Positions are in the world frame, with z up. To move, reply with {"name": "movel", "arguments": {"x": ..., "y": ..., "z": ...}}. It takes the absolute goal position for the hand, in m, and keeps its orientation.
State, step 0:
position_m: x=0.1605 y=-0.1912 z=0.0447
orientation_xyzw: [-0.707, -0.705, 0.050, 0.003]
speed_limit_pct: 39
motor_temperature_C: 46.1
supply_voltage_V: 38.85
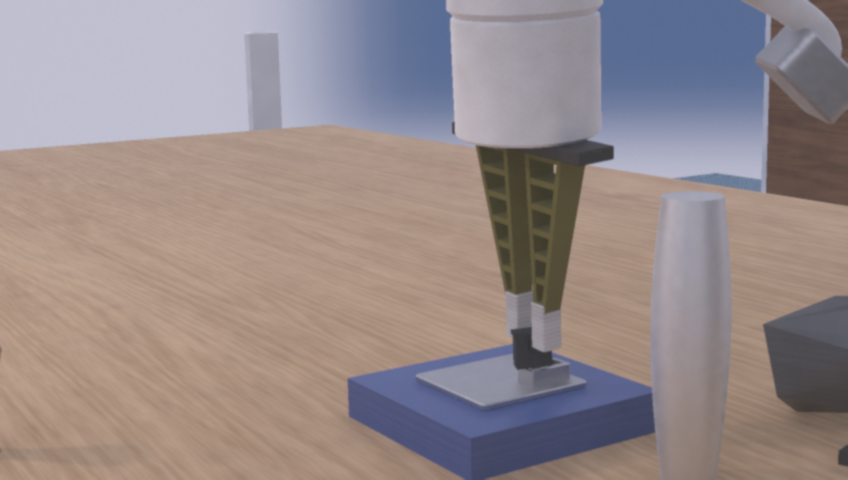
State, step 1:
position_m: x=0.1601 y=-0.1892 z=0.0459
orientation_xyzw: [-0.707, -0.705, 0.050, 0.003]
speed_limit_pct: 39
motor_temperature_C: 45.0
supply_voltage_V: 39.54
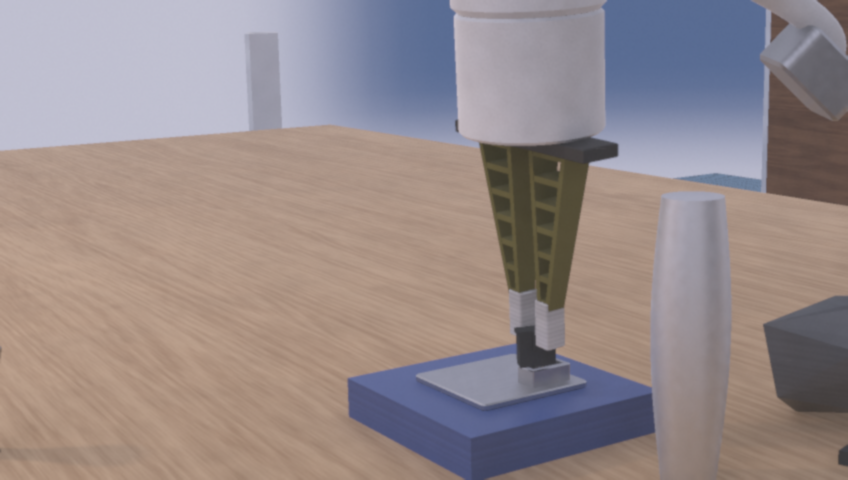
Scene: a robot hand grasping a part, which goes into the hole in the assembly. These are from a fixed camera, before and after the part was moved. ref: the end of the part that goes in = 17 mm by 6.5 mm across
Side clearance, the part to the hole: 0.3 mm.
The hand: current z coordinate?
0.0459 m

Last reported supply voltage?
39.54 V

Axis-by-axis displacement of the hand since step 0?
x=-0.0004 y=0.0020 z=0.0012
